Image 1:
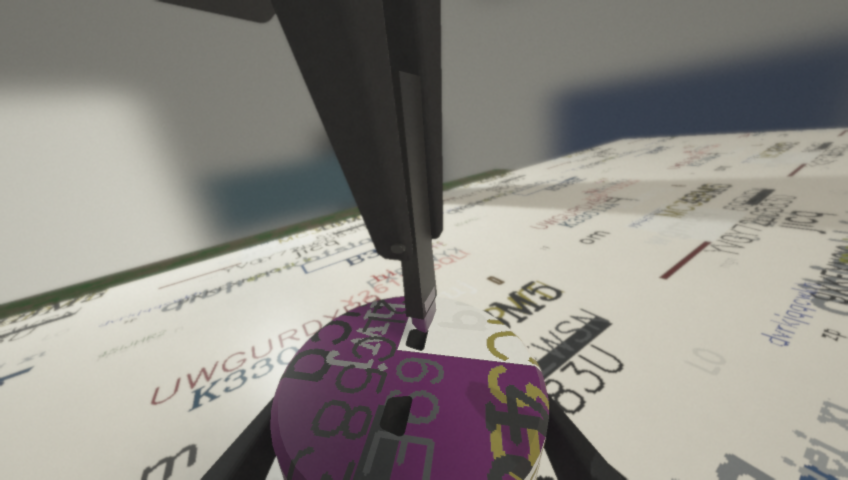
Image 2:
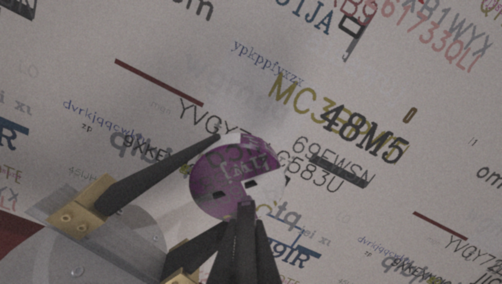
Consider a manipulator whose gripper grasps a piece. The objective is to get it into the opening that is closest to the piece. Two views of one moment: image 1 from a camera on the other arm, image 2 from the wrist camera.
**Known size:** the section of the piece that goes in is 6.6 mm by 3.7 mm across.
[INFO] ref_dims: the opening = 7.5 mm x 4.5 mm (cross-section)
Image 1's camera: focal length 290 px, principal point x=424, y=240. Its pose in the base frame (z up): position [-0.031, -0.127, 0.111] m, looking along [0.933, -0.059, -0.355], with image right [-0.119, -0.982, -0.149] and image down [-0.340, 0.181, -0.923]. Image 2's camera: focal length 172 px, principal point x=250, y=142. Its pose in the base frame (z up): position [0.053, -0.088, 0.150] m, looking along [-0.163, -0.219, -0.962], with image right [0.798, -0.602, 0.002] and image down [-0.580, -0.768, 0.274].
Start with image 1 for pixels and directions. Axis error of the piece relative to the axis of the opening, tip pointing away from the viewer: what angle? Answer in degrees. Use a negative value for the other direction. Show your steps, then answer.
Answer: Tip at x=424, y=324
30 mm back along its center line: x=410, y=183
If it were straight, that would be at x=422, y=182
The difference has a component of 0.4 px toward the viewer
At about 1.16 px/mm, that's 0.4 / 1.16 = 0.3 mm
Its rear end leans asin(0.3 / 30) = 1° that way, so its tip points away from the viewer
Answer: +1
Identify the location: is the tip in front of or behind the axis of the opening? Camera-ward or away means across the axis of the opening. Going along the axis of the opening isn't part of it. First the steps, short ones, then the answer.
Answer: Image 1: tip at x=424, y=324, opening at x=416, y=338
Image 2: tip at x=246, y=197, opening at x=250, y=184
Let g be the gap along the axis, d the offset away from image 1's camera, and s the offset to the right in image 1
s ≈ 1.7 mm
In image 1 it looks 2.7 mm out along the axis: 0.75 g + 0.66 d - 0.01 s = 2.7
In image 2 it looks 6.4 mm out along the axis: 0.6 g - 0.37 d + 0.7 s = 6.4
Solving: g = 6.6 mm, d = -3.4 mm
Answer: in front
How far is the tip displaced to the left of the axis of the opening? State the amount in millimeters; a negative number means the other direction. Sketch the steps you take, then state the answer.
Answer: Tip at x=424, y=324, opening at x=416, y=338
Gap along the axis ≈ 6.6 mm
Pushed straight in, it lands at x=424, y=349
Its miss has a component of 7.6 px to the right
Scale that way ≈ 4.45 px/mm
Offset = 7.6 / 4.45 = 1.7 mm
Answer: -1.7
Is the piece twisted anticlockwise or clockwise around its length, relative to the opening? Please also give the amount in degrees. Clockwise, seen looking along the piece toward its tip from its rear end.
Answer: clockwise, 10°
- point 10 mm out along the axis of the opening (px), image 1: x=415, y=301
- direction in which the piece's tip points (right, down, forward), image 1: [0.08, 0.92, 0.39]
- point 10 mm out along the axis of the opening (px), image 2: x=251, y=196
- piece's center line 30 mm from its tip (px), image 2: x=245, y=253
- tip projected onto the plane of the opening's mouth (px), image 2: x=246, y=189
